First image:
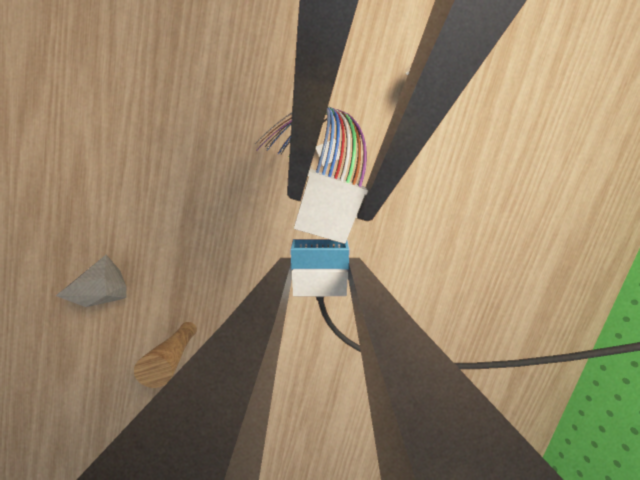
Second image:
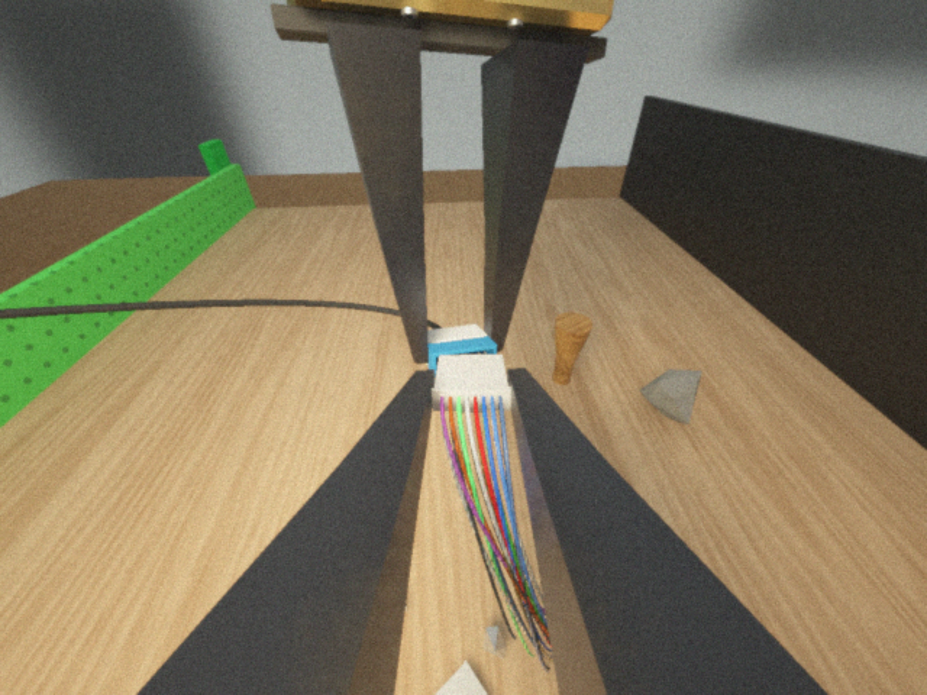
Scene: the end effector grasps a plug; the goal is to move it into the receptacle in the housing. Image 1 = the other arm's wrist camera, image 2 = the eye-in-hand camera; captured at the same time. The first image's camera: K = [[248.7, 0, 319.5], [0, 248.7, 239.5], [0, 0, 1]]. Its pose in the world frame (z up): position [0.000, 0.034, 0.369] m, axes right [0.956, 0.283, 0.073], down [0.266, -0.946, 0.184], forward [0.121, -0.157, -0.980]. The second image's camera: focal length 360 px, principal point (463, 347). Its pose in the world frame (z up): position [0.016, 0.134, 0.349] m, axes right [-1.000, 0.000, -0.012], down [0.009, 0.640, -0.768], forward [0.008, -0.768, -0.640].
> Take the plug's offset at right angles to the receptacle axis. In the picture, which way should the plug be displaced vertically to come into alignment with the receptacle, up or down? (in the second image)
Down

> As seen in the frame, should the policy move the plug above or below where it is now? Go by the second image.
Below

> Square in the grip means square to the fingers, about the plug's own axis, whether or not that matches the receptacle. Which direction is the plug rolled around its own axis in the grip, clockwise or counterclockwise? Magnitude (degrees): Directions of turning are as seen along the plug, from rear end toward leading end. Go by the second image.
0°

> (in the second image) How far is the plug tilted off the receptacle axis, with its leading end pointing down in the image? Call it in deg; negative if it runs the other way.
-3

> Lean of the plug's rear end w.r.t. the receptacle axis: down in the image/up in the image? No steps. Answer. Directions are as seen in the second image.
Down

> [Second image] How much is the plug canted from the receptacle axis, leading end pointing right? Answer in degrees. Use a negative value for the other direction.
18

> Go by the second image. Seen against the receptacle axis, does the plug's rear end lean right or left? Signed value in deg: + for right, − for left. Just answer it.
-18
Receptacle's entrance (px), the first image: (320, 243)
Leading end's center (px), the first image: (319, 233)
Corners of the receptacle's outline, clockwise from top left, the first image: (295, 240), (344, 240), (346, 247), (293, 247)
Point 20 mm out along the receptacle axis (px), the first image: (320, 208)
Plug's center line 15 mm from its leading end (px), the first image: (328, 206)
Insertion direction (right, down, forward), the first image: [0.00, 0.89, 0.45]
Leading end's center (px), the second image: (471, 363)
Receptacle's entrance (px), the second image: (465, 361)
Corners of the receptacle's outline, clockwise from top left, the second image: (435, 357), (493, 348), (493, 366), (436, 375)
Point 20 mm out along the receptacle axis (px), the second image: (480, 381)
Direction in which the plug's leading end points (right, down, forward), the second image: [0.02, -0.43, 0.90]
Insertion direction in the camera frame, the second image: [-0.29, -0.37, 0.88]
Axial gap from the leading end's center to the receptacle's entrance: 0.007 m
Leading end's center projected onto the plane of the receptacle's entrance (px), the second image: (466, 356)
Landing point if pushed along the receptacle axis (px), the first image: (319, 246)
